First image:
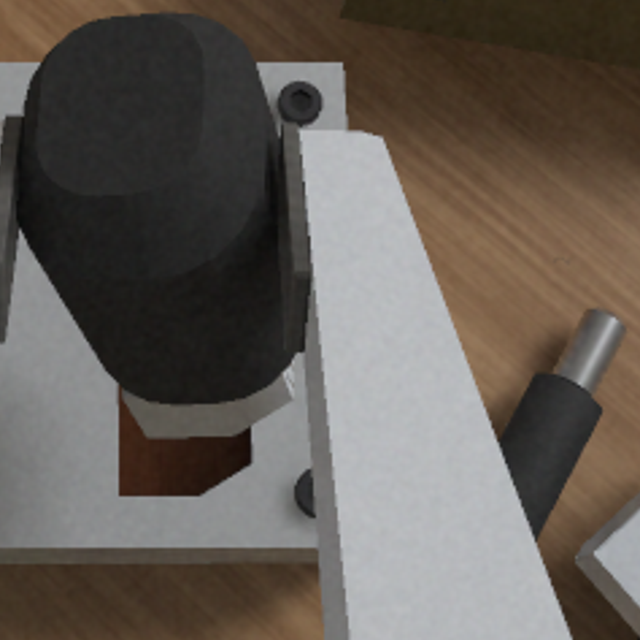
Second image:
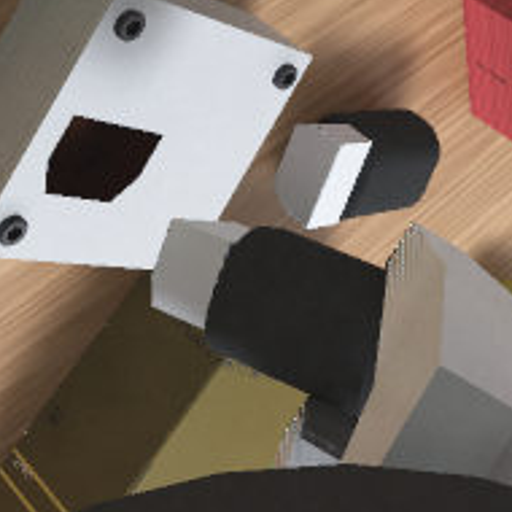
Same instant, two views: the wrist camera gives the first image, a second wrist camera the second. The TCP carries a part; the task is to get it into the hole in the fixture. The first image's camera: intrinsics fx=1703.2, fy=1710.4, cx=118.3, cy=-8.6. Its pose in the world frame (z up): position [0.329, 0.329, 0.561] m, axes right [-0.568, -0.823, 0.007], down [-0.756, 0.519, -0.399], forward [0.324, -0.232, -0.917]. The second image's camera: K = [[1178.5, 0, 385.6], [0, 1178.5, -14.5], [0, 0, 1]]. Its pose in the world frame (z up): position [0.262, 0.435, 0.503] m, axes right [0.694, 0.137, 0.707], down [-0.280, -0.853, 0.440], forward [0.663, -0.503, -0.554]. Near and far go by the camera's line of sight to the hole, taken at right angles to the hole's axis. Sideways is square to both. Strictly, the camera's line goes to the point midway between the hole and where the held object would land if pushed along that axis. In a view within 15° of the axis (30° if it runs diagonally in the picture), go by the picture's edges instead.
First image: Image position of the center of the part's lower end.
(222, 328)
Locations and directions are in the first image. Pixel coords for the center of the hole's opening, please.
(184, 391)
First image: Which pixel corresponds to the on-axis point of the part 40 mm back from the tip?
(129, 123)
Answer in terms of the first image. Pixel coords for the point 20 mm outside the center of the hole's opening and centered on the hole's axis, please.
(192, 354)
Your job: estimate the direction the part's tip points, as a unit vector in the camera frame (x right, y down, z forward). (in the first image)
[0.23, 0.56, 0.80]
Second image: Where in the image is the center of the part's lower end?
(189, 261)
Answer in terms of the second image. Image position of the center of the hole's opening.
(99, 161)
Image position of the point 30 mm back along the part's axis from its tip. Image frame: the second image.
(355, 332)
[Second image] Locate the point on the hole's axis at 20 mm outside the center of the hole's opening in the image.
(170, 226)
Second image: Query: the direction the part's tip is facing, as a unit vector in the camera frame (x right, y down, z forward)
[-0.89, -0.26, 0.38]
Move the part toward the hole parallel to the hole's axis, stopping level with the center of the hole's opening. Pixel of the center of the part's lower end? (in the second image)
(97, 176)
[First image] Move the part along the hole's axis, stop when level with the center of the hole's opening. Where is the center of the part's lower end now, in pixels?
(207, 379)
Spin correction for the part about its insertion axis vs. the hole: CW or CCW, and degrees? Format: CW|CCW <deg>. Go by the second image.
CCW 2.1
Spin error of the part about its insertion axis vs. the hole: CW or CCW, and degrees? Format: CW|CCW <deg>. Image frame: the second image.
CW 2.1
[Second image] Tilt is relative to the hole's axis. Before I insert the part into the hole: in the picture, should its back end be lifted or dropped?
Dropped
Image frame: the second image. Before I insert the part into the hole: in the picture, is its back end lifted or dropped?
Lifted
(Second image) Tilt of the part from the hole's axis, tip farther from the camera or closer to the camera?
closer
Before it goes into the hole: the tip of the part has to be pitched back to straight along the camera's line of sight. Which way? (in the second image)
Away from the lens
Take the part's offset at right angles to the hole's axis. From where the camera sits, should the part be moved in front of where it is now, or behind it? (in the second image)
in front
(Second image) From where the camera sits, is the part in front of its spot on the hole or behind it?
behind
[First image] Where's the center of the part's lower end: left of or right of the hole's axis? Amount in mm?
right, 2.7 mm
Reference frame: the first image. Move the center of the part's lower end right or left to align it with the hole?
left
